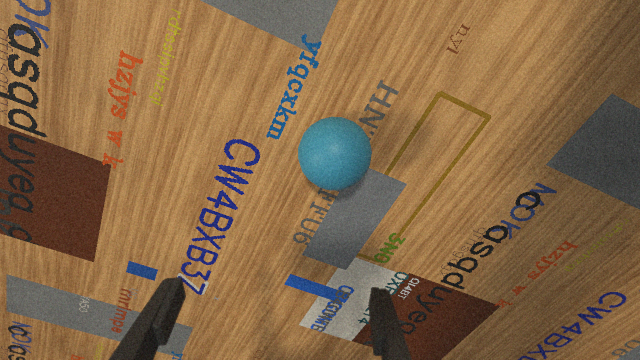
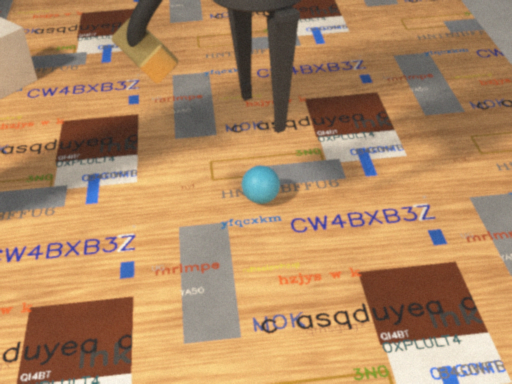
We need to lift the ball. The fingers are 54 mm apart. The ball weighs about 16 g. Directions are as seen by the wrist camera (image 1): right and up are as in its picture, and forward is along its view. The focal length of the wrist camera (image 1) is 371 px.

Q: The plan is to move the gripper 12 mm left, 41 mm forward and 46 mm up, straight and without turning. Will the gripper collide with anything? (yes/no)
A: no

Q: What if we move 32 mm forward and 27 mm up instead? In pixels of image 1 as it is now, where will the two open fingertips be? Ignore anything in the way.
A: (215, 190) and (358, 197)

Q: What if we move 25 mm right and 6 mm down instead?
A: (270, 306) and (454, 315)

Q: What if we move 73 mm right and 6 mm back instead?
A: (442, 292) and (637, 302)

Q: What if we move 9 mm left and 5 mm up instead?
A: (155, 268) and (340, 277)
